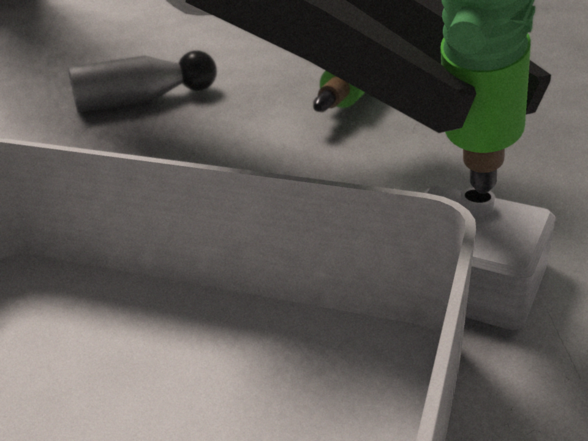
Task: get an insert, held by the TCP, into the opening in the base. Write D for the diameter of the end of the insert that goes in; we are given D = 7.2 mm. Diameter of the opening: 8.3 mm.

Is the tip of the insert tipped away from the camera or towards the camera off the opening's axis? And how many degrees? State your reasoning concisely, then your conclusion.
If it were straight, the insert would be seen about 61° from end-on
It's seen about 41° from end-on
Its back end leans 61 - 41 = 20° towards the camera, so its tip points away from the camera
Final answer: away, 20°
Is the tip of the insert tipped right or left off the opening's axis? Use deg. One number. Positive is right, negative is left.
4
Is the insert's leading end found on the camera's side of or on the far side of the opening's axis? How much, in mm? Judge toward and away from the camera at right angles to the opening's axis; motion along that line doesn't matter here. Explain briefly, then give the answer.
Tip at (483, 188), opening at (477, 195)
Gap along the axis ≈ 13.1 mm
Pushed straight in, it lands at (478, 227)
Its miss has a component of 30.8 px towards the camera
Scale that way ≈ 1.7 px/mm
Offset = 30.8 / 1.7 = 18.1 mm
Final answer: camera's side, 18.1 mm
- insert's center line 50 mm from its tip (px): (485, 45)
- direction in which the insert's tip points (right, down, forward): [0.19, 0.63, 0.75]
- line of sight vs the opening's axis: 60°
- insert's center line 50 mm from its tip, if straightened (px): (505, 12)
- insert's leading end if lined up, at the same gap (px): (482, 158)
